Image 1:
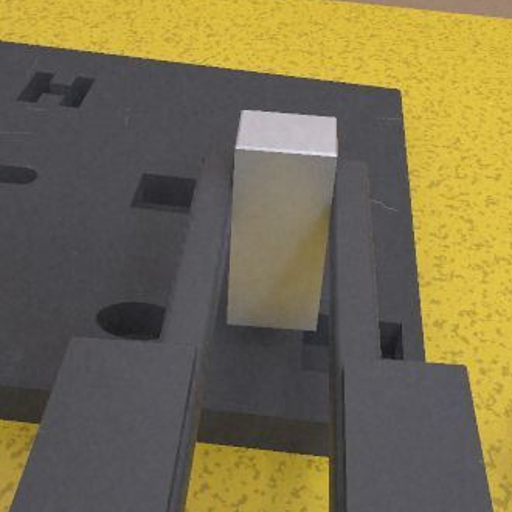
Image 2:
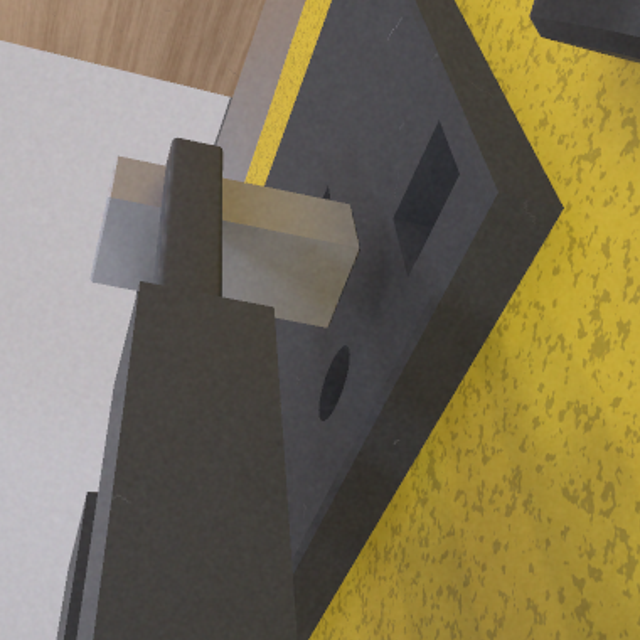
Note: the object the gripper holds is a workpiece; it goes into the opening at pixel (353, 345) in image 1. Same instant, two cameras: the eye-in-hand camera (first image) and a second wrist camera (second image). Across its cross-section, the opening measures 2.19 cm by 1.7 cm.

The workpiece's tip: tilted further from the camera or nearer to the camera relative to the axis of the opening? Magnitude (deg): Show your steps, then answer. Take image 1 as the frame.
Tip at x=273, y=306
30 mm back along its center line: x=282, y=190
If it were straight, that would be at x=286, y=190
The difference has a component of 0.6 px nearer to the camera
At about 3.06 px/mm, that's 0.6 / 3.06 = 0.2 mm
Its tail end leans asin(0.2 / 30) = 0° that way
So: 0 degrees

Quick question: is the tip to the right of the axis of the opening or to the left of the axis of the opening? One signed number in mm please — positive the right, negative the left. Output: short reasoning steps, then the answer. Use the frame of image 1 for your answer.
Tip at x=273, y=306, opening at x=353, y=345
Gap along the axis ≈ 8.5 mm
Pushed straight in, it lands at x=269, y=335
Its miss has a component of 83.9 px to the left
Scale that way ≈ 4.63 px/mm
Offset = 83.9 / 4.63 = 18.1 mm
So: -18.1

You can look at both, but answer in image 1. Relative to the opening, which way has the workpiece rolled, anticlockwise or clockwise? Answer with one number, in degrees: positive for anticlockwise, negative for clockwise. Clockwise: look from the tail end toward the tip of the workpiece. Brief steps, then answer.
Across its tip, its midline runs from x=232, y=303 to x=314, y=309
Matched to the opening, that would run from x=232, y=302 to x=314, y=310
So it's rolled about 2° anticlockwise
So: 2

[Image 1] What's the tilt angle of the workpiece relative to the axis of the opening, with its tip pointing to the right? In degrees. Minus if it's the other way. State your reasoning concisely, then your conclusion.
Tip at x=273, y=306
30 mm back along its center line: x=282, y=190
If it were straight, that would be at x=286, y=190
The difference has a component of 4.0 px to the left
At about 5.19 px/mm, that's 4.0 / 5.19 = 0.8 mm
Its tail end leans asin(0.8 / 30) = 2° that way, so its tip points to the right
So: 2
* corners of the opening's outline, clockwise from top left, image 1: x=304, y=312, x=401, y=323, x=405, y=382, x=300, y=369
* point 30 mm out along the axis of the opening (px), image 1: x=373, y=237
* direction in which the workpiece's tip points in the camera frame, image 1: [-0.08, 0.85, 0.52]
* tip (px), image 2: x=340, y=266
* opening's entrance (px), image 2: x=423, y=198
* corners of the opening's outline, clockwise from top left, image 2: x=439, y=119, x=459, y=174, x=407, y=277, x=392, y=218
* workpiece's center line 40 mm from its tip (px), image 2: x=123, y=222
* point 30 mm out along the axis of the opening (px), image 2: x=255, y=157
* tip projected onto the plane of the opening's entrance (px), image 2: x=385, y=276

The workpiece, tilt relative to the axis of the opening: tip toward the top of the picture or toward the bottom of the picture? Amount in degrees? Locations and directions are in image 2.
up, 1 degree
